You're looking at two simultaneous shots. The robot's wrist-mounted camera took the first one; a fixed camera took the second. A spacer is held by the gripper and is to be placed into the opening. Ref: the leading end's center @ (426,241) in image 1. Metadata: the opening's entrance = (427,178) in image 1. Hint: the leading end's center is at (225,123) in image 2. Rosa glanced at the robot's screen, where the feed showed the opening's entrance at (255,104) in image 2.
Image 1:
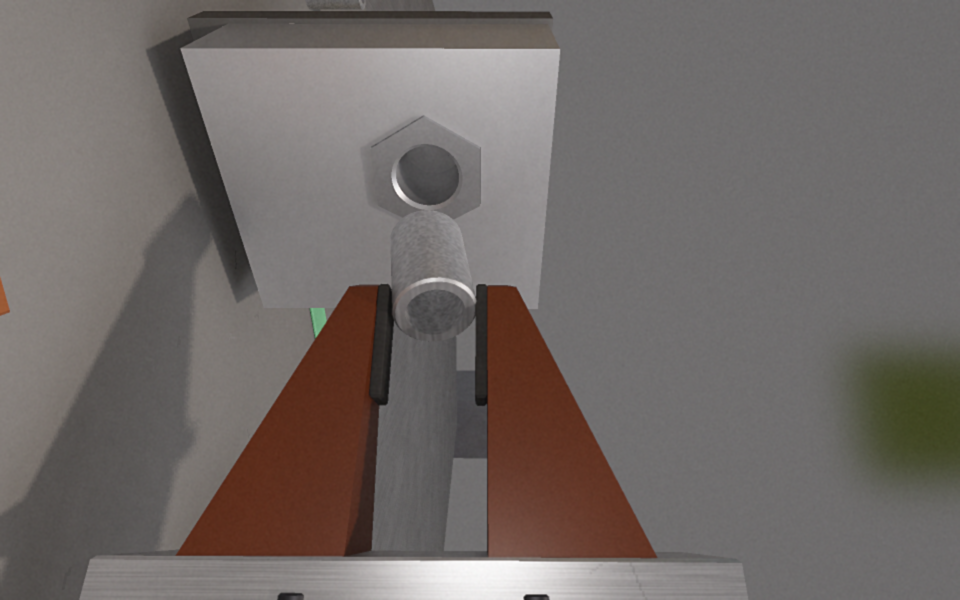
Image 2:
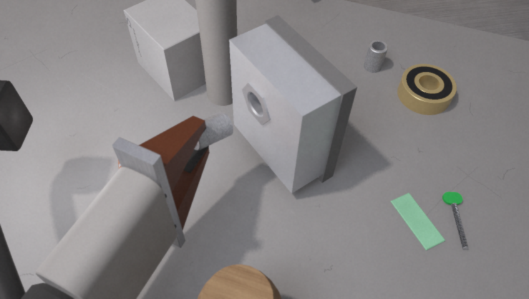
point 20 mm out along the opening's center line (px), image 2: (228,118)
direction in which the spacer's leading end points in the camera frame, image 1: [-0.15, -0.64, 0.75]
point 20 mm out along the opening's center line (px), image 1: (419,217)
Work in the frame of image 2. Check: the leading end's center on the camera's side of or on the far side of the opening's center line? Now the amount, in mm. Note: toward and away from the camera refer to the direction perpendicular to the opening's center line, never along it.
3.5 mm to the camera's side
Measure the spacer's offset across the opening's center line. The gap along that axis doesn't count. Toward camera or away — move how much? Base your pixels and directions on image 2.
3.5 mm away from the camera.
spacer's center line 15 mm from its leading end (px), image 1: (431,283)
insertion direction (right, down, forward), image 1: [0.00, -0.61, 0.79]
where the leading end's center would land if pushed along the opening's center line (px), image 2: (258,106)
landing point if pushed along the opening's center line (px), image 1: (434,192)
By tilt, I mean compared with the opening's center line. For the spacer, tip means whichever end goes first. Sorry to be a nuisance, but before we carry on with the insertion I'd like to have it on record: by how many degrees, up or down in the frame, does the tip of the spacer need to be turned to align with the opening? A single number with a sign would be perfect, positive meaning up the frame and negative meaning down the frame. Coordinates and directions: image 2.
+3°
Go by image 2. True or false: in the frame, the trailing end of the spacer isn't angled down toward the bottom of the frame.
True
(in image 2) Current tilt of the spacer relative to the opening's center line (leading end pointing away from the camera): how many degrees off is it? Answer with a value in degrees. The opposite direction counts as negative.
9
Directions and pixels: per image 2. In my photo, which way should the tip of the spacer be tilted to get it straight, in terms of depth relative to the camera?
Toward the camera
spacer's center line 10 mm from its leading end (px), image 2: (212,129)
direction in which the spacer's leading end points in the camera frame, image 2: [0.78, -0.39, 0.49]
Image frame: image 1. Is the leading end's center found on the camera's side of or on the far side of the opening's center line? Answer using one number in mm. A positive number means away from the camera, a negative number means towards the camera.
3.3
